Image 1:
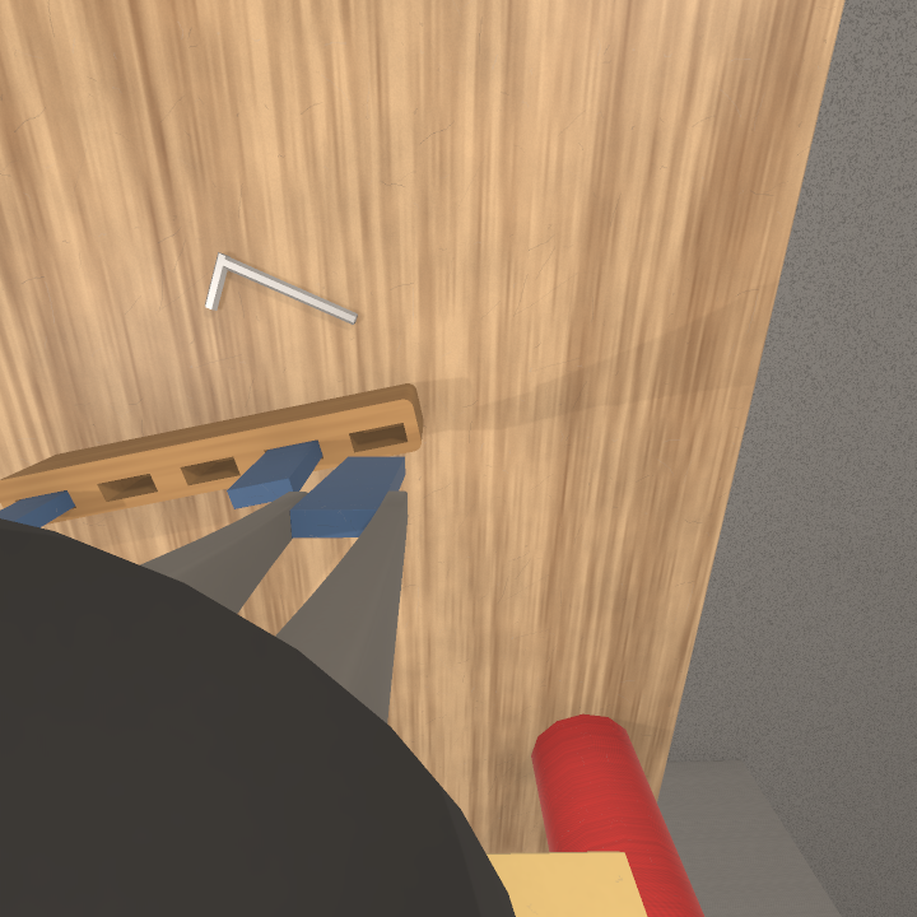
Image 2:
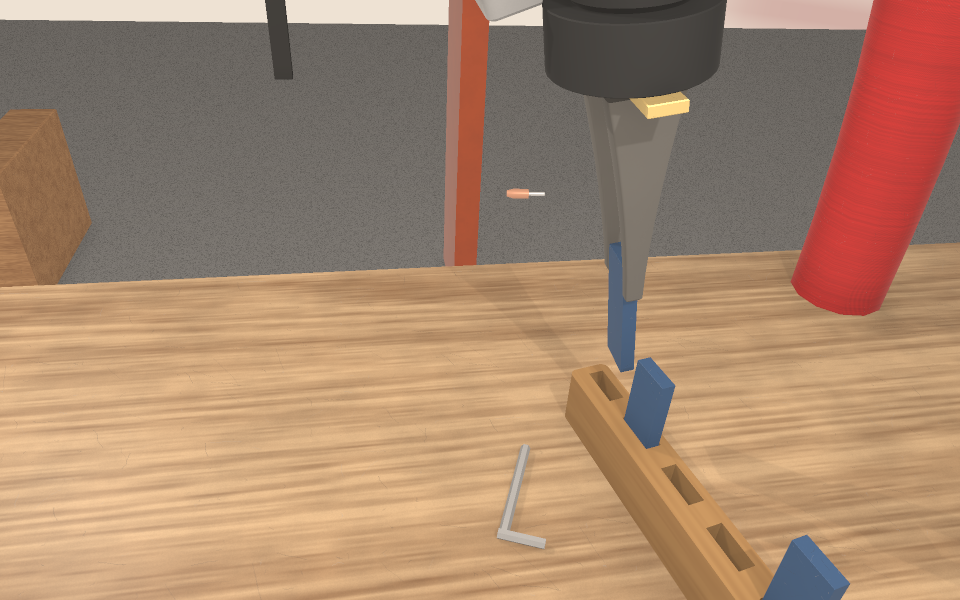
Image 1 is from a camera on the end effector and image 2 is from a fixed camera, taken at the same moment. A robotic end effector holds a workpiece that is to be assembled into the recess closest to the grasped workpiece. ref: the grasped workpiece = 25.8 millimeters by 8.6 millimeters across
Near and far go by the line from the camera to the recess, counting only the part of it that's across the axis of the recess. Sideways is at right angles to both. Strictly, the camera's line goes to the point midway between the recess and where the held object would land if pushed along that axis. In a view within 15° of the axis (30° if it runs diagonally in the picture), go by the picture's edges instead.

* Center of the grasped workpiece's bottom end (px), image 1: [376, 465]
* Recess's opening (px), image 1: [378, 437]
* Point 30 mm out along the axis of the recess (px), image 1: [370, 458]
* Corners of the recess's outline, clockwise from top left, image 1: [348, 433], [403, 422], [408, 442], [354, 452]
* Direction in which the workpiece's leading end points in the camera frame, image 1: [-0.01, -0.20, 0.98]
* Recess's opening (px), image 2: [606, 385]
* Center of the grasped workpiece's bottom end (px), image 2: [620, 357]
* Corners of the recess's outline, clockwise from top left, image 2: [589, 373], [602, 370], [623, 397], [609, 401]
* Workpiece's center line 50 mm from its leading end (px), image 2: [622, 296]
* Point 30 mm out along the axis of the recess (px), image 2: [613, 349]
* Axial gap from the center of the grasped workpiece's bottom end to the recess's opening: 22 mm
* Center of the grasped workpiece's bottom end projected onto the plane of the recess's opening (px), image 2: [614, 383]
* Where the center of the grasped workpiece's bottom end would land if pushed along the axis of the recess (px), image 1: [382, 450]

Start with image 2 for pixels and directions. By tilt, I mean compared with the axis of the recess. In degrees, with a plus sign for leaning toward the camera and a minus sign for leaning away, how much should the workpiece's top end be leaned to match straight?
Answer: -5°

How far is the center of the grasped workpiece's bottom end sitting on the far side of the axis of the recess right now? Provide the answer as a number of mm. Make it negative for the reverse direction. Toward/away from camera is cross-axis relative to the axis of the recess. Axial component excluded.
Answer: 4

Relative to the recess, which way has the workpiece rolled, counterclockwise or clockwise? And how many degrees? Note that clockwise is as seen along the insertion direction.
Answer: Clockwise, 11°

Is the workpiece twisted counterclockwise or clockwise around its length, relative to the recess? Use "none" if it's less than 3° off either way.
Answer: Clockwise

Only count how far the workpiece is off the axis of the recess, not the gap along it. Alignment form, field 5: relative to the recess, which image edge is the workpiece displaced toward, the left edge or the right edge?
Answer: Right edge
